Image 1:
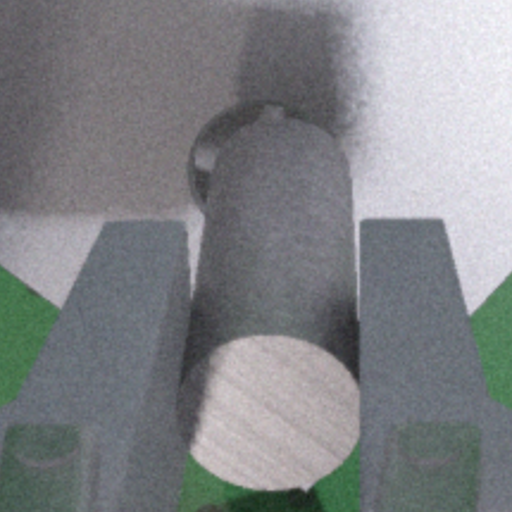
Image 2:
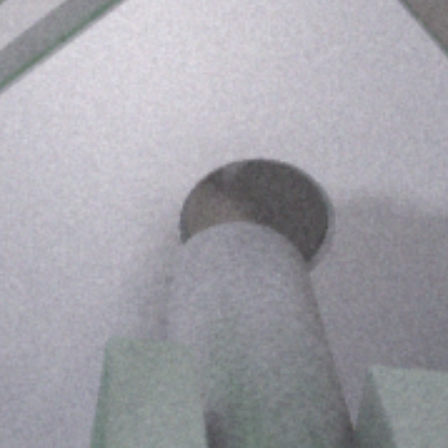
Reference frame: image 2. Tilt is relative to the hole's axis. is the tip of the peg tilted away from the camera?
yes
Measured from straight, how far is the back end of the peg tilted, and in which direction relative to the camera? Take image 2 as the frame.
8°, toward the camera
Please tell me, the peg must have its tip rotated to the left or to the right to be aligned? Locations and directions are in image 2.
To the right.
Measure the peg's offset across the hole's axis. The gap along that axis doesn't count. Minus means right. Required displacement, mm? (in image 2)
-3 mm
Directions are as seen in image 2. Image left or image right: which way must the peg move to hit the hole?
Image right
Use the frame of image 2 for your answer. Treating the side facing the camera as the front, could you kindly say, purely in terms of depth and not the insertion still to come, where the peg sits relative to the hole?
Behind it
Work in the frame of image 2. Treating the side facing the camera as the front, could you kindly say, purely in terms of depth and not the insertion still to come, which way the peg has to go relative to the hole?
Toward the front
